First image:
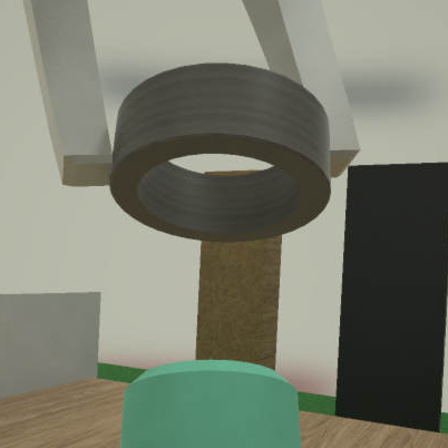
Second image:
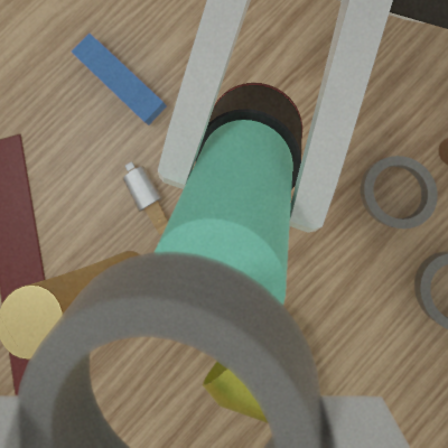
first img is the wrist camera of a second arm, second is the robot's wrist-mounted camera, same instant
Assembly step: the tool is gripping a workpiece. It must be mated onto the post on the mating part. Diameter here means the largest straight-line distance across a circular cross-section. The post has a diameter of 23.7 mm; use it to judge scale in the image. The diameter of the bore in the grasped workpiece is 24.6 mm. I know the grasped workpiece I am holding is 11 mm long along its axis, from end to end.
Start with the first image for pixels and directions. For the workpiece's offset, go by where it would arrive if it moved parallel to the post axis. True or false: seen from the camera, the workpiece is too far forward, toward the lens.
True
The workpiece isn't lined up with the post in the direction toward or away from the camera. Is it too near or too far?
Too near
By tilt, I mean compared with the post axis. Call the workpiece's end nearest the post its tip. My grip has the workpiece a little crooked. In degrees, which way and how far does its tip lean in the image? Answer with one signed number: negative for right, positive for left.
3°
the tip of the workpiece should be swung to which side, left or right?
right
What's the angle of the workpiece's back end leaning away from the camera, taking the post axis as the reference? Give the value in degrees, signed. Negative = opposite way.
-5
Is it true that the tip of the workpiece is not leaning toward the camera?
Yes
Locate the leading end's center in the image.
(219, 198)
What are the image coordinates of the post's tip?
(210, 381)
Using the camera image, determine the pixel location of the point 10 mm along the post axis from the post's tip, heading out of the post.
(210, 314)
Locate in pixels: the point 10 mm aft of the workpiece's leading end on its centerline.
(222, 141)
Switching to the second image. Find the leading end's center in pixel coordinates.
(182, 380)
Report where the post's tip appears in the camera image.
(214, 289)
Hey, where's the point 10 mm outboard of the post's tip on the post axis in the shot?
(204, 328)
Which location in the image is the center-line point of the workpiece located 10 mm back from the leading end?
(162, 440)
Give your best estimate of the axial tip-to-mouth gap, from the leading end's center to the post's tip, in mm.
26.8
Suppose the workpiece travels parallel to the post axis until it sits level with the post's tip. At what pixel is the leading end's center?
(215, 261)
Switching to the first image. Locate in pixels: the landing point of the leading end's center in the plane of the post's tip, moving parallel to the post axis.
(220, 370)
